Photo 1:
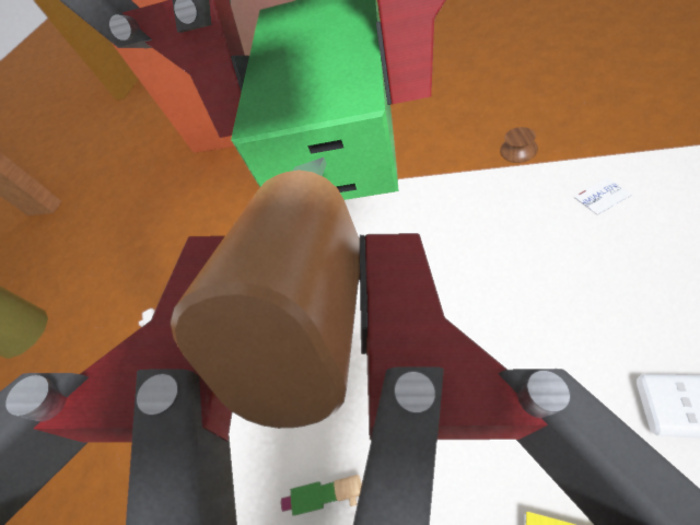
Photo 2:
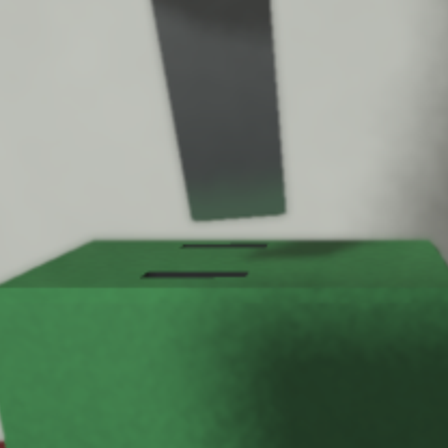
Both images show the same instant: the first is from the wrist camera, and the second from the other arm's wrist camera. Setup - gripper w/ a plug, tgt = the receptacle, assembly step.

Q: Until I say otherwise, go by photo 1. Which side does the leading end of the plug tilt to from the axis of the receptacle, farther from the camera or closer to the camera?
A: Farther
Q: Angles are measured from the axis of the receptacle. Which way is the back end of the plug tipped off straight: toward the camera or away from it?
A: The back end is tipped toward the camera.
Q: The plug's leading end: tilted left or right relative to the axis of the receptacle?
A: Right
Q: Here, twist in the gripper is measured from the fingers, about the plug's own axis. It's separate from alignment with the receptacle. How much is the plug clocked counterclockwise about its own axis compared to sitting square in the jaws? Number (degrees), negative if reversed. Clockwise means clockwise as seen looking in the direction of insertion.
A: 18.8
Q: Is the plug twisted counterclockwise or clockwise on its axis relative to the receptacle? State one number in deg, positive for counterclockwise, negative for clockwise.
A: 8.3
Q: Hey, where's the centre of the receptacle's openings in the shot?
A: [333, 169]
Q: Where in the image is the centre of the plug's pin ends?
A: [323, 193]
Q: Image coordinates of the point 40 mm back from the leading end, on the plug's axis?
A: [276, 325]
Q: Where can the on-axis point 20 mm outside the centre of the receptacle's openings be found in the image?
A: [332, 246]
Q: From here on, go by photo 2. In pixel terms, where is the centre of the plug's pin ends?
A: [234, 167]
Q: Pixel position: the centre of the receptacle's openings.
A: [211, 258]
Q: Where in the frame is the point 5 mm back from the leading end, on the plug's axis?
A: [225, 95]
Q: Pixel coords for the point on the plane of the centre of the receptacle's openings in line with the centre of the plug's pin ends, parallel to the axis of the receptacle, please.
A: [240, 258]
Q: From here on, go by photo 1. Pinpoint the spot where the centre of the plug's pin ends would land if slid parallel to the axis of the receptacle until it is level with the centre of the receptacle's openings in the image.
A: [323, 170]
